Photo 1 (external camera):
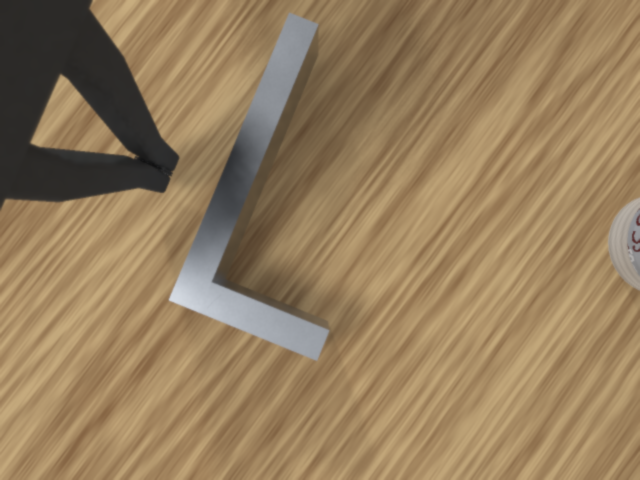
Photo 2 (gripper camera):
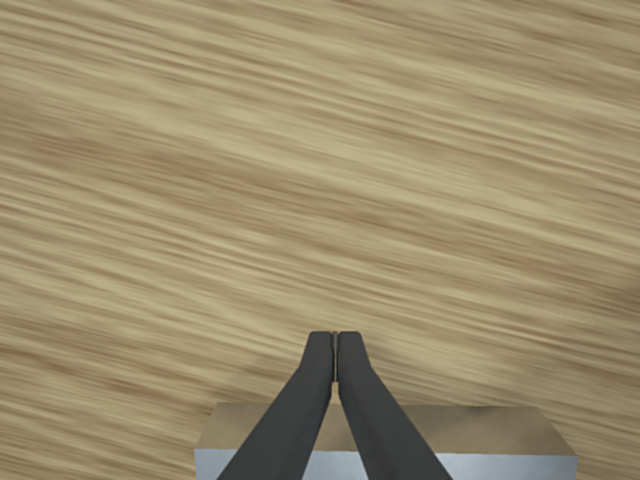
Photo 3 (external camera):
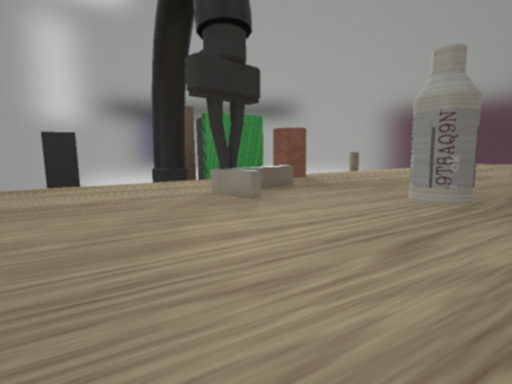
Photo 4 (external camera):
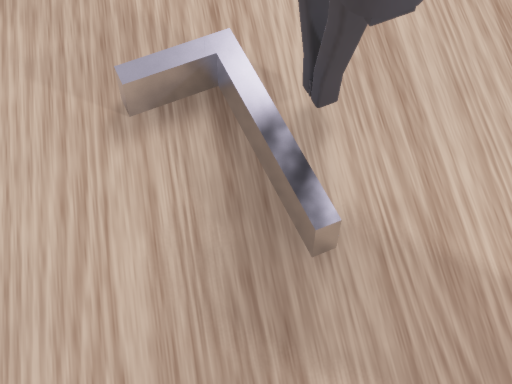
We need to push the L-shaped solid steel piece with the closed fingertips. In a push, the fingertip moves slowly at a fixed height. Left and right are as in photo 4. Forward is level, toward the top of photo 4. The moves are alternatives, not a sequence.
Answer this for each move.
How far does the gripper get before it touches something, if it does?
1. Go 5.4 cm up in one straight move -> All the way
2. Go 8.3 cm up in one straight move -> All the way
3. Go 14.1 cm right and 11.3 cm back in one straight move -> All the way
